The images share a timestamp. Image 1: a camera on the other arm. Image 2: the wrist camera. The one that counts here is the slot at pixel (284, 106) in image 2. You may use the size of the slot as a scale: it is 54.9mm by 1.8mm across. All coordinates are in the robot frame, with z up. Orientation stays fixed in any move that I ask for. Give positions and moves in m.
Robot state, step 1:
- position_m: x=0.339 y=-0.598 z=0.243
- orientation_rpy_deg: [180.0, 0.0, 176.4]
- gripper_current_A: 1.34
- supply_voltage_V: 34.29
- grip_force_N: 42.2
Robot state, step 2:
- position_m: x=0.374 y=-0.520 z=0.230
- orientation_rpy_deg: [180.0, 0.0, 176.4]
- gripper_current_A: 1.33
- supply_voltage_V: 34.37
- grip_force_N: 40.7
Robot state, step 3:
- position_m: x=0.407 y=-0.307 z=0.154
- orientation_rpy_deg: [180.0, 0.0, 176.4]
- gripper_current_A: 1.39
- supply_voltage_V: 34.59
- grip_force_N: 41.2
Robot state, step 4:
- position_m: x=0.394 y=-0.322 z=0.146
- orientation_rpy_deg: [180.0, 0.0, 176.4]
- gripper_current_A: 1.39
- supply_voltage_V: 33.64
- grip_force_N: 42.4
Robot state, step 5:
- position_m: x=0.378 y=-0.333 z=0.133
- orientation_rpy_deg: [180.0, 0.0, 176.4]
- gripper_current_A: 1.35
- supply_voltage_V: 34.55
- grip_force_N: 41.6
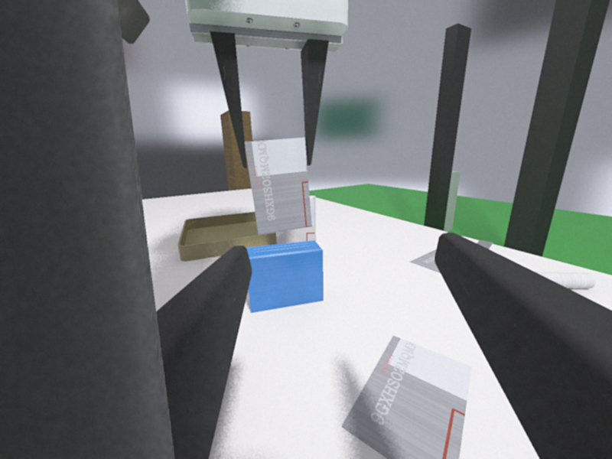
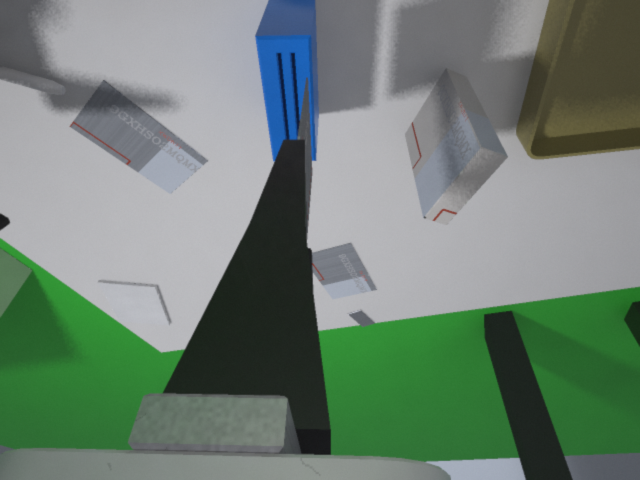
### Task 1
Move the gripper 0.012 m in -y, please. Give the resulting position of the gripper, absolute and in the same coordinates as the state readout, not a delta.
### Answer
x=0.378 y=-0.345 z=0.133
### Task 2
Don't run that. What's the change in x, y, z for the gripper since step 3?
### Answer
x=-0.029 y=-0.026 z=-0.021
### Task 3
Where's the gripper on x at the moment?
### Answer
0.378
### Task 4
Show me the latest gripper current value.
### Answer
1.35 A
